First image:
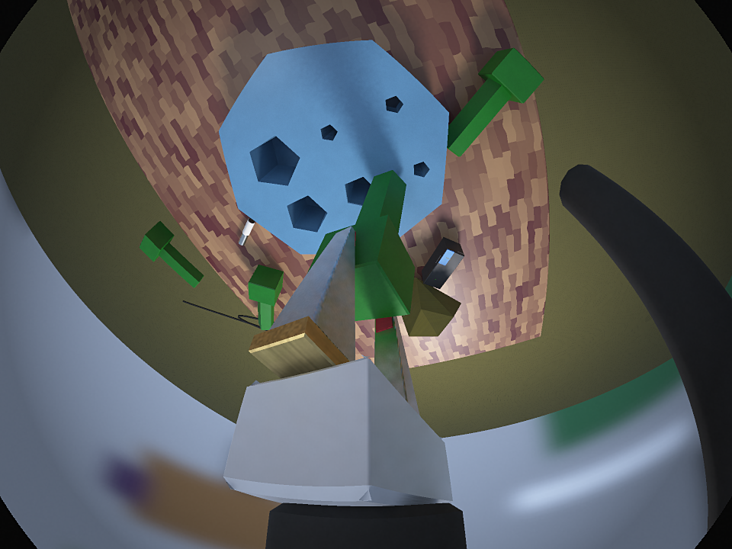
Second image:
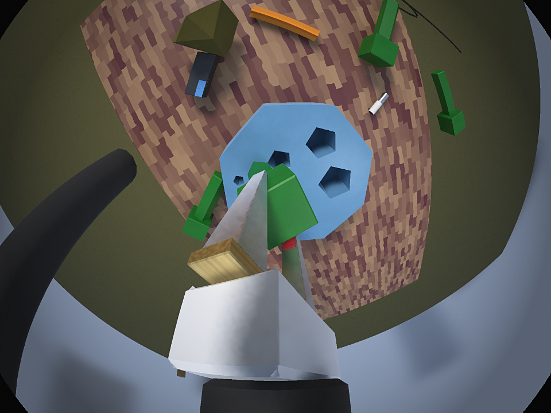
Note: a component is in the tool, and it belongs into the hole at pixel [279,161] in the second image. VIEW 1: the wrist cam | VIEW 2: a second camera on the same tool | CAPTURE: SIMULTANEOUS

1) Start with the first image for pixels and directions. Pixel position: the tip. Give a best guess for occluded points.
(389, 184)
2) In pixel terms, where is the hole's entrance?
(359, 192)
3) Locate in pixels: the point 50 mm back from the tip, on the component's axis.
(380, 217)
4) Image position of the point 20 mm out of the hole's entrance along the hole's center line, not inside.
(357, 201)
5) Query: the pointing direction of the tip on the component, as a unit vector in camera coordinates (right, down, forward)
[0.20, -0.73, 0.66]
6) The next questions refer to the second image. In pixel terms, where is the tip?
(259, 171)
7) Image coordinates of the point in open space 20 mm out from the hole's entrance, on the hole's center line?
(281, 167)
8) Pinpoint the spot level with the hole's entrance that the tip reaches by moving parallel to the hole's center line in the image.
(259, 169)
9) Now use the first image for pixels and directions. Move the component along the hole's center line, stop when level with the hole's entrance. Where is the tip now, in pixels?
(389, 182)
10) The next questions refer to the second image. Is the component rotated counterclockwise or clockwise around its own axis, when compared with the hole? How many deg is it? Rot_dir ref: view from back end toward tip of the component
Counterclockwise, 2°
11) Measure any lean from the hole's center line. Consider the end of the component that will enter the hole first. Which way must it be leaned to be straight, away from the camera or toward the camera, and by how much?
Toward the camera, 7°
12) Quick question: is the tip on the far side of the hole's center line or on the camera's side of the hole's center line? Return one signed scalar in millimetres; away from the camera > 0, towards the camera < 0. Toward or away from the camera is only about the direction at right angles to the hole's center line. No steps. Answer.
8
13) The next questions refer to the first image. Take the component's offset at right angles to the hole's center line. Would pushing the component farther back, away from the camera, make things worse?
No
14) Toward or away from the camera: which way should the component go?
Away from the camera
